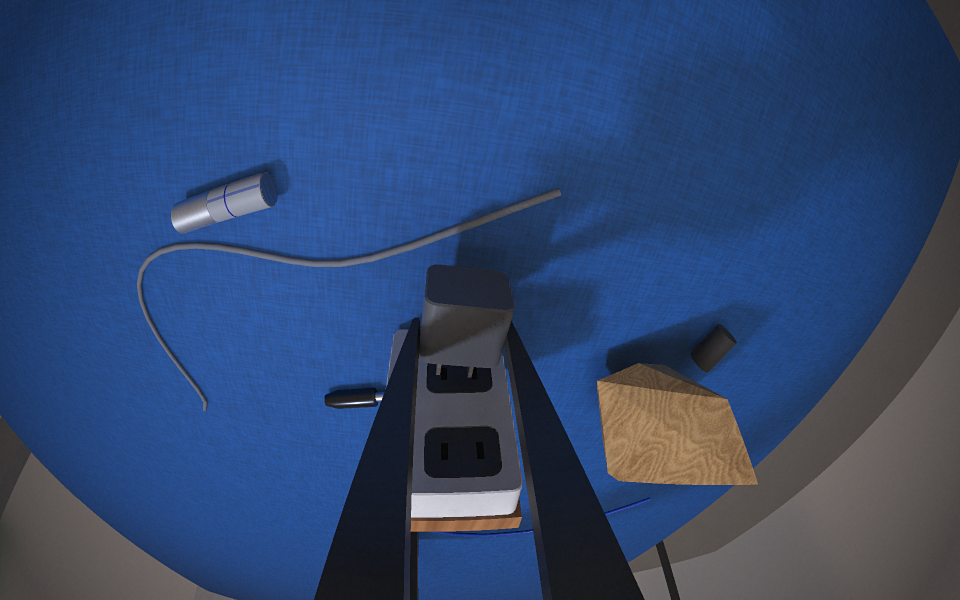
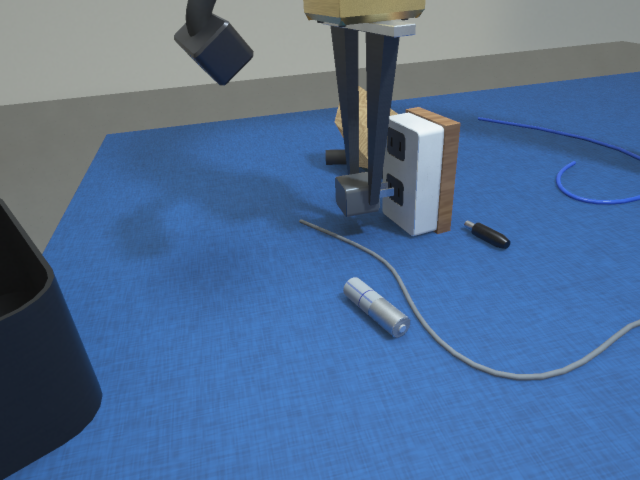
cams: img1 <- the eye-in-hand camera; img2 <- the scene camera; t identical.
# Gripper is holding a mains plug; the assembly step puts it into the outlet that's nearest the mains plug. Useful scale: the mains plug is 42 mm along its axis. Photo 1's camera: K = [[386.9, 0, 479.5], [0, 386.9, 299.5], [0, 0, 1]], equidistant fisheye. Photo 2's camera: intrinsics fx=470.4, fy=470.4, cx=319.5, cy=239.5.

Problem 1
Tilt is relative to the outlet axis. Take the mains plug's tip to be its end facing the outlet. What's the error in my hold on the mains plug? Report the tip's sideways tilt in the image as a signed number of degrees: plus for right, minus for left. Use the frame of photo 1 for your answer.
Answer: -8°

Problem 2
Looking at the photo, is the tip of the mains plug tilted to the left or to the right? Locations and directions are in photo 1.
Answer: To the left.

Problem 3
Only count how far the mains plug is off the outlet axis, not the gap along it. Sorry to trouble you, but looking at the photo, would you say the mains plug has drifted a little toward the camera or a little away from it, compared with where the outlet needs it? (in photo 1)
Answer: toward

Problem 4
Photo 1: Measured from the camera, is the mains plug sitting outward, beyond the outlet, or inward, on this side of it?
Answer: Inward

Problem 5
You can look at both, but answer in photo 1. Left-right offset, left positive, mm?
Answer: 2.3 mm

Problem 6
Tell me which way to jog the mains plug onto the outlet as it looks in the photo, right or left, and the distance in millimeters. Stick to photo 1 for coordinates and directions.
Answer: Right, 2.3 millimeters

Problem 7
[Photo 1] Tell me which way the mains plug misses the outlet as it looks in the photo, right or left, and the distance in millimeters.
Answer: Left, 2.3 millimeters
